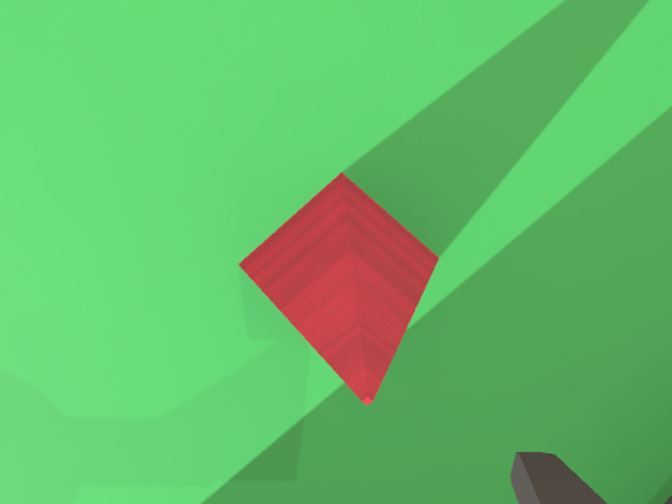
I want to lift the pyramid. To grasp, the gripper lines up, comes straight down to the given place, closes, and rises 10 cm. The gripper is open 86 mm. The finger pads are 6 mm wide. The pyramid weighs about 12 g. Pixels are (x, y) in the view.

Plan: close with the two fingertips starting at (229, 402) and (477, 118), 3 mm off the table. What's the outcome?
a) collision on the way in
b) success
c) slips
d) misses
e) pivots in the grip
b
